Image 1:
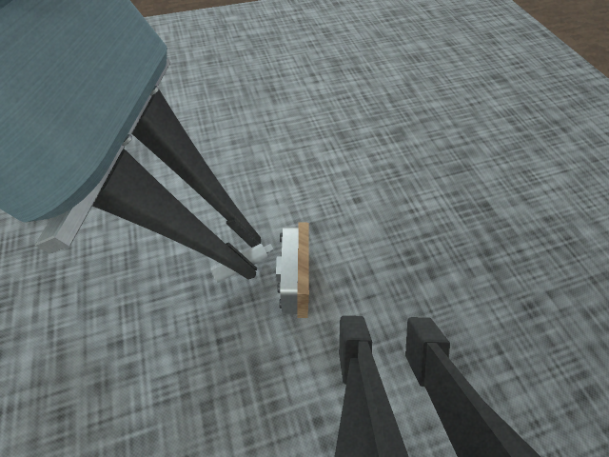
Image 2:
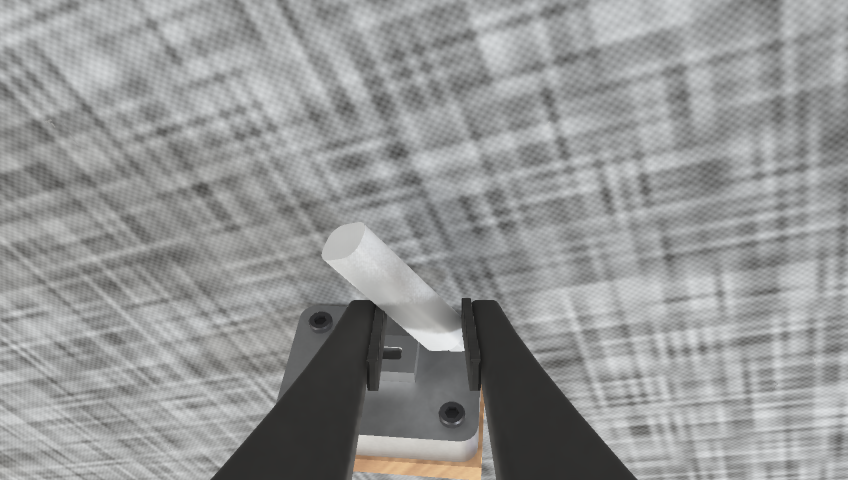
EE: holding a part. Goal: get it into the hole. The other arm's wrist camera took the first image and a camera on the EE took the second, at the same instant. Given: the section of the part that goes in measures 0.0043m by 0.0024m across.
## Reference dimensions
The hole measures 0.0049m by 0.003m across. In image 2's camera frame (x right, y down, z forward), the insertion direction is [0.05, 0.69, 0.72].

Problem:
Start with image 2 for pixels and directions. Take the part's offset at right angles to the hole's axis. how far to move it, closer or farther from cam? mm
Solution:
farther, 2 mm
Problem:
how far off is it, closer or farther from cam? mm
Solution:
closer, 2 mm
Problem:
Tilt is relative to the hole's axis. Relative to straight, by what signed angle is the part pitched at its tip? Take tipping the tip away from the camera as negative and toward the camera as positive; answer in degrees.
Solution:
+3°
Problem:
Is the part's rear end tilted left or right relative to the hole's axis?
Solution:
left
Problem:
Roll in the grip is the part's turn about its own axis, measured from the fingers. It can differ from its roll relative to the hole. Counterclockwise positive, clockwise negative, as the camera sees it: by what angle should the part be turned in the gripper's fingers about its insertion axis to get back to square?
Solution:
21°
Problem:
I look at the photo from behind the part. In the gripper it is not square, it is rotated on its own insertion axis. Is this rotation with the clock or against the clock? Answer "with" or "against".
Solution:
with
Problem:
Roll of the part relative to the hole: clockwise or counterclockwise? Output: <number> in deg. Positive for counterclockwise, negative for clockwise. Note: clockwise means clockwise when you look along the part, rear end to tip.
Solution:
-15
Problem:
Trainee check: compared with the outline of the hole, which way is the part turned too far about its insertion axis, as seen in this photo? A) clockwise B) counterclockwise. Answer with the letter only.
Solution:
A
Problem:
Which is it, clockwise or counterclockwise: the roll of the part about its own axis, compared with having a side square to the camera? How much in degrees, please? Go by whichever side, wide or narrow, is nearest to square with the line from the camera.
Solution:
counterclockwise, 33°
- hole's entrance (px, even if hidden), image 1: [276, 268]
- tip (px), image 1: [271, 247]
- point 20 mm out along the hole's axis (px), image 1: [242, 268]
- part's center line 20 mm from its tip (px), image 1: [242, 261]
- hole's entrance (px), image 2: [390, 353]
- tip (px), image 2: [459, 346]
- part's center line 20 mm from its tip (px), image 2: [403, 296]
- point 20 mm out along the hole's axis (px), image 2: [381, 294]
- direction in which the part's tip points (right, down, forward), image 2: [0.57, 0.58, 0.58]
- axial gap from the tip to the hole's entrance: 0.4 cm
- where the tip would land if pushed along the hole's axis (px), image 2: [459, 356]
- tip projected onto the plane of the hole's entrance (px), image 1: [277, 247]
